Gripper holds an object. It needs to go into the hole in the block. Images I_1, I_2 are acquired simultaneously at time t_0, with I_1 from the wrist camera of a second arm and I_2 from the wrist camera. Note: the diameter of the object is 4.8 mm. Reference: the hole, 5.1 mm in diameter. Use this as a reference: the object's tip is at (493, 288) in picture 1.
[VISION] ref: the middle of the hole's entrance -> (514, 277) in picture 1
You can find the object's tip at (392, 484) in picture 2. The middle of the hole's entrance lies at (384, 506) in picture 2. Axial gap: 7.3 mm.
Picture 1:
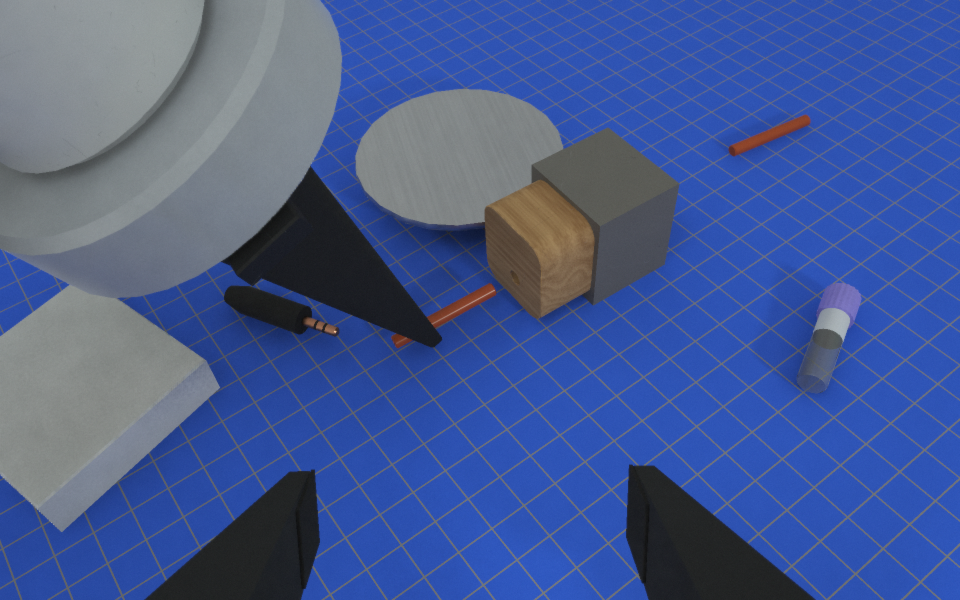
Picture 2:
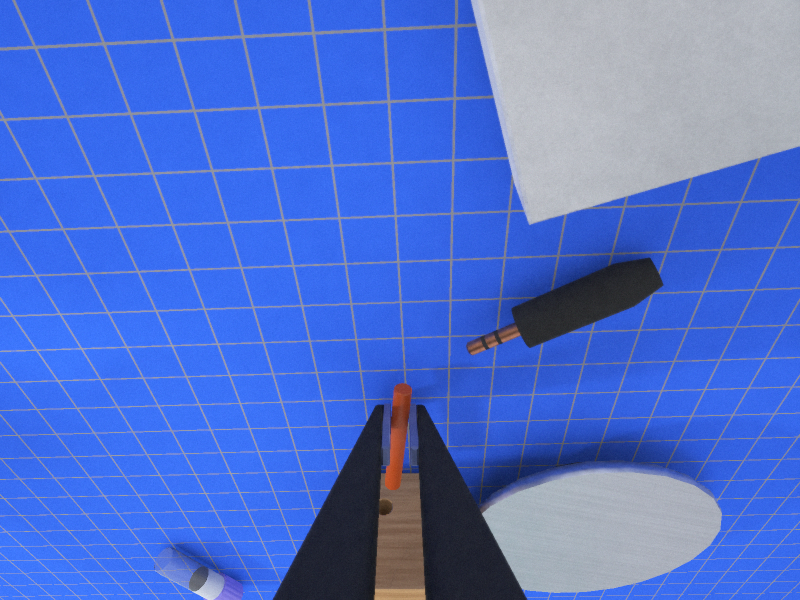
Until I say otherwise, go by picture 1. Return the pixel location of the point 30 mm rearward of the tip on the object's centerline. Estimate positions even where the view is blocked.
(418, 329)
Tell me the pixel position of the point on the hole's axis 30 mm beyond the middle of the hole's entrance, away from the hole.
(441, 317)
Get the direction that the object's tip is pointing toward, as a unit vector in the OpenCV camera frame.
[0.86, -0.47, 0.19]
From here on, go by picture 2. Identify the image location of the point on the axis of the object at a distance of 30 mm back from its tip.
(400, 414)
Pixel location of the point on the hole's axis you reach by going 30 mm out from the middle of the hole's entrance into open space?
(381, 449)
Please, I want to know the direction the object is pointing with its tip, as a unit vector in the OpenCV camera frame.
[-0.08, 0.83, 0.55]
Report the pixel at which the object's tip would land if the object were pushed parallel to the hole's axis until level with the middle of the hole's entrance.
(392, 496)
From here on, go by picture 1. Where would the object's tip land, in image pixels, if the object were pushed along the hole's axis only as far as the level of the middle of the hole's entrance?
(510, 279)
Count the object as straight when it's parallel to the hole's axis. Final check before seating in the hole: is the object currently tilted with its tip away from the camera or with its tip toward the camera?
It is tilted with its tip 8° toward the camera.
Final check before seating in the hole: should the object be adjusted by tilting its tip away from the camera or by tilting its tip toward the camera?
It should be adjusted by tilting its tip 8° away from the camera.
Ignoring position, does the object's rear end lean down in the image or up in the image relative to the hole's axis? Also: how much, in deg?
0 degrees
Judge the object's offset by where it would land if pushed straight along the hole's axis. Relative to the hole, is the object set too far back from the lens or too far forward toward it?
Too far back from the lens, 4 mm.
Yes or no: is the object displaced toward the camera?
No
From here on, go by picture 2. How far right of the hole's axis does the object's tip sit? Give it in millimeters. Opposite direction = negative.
3
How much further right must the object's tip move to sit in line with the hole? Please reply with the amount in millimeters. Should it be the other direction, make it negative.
-3
